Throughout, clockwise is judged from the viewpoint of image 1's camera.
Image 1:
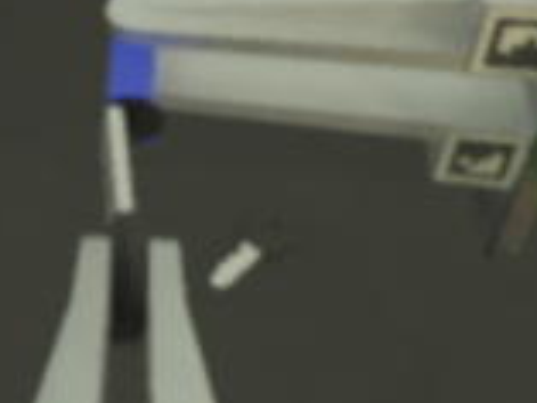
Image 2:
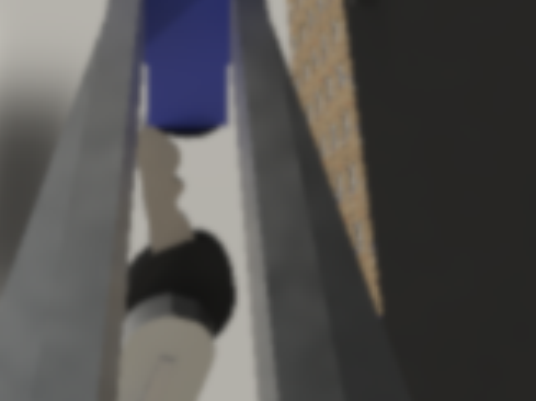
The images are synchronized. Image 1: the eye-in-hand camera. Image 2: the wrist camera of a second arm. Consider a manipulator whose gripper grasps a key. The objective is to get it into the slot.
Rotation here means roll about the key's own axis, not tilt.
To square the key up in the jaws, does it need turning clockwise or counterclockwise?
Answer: counterclockwise
